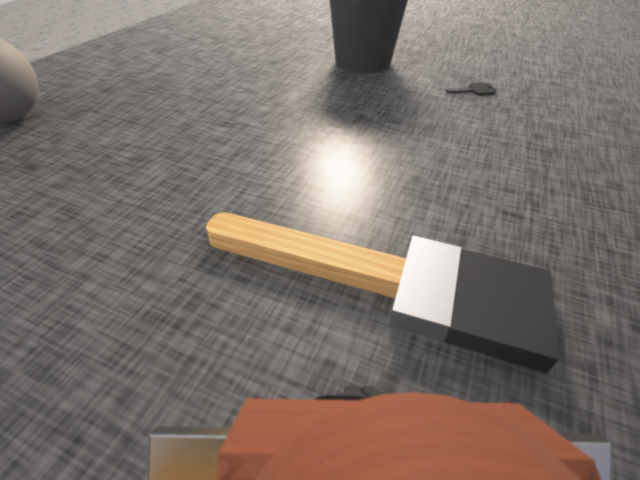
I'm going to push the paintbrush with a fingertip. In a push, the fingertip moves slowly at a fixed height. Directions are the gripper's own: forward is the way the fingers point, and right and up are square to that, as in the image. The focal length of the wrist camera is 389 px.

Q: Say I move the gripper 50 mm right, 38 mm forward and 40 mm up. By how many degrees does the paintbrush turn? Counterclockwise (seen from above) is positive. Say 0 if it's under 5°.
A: 17

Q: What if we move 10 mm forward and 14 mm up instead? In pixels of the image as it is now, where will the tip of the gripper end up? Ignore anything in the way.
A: (357, 352)

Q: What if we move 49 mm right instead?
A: (481, 395)
